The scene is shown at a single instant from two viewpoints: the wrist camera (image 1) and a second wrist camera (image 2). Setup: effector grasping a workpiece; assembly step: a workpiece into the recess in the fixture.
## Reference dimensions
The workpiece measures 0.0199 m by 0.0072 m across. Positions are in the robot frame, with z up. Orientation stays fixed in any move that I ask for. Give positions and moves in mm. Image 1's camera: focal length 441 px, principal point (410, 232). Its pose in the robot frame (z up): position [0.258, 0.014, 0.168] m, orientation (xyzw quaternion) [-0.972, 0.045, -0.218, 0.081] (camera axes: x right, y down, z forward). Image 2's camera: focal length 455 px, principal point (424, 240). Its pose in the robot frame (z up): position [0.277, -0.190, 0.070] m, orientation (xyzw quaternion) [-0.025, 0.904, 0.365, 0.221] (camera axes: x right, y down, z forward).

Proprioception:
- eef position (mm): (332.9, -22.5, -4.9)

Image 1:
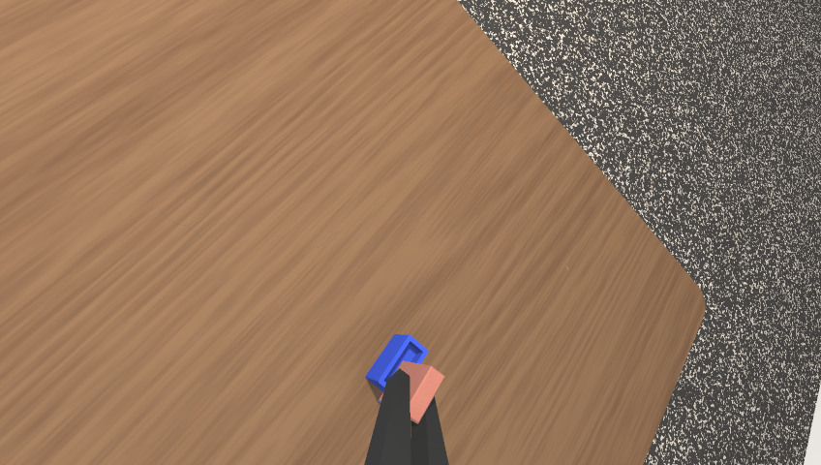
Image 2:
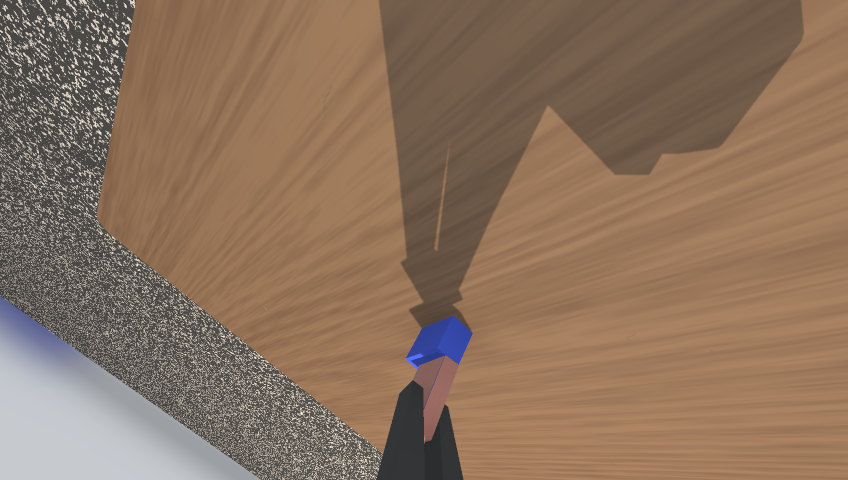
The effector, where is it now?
(332.9, -22.5, -4.9)
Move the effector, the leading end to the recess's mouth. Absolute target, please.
(338.9, -15.7, -8.1)
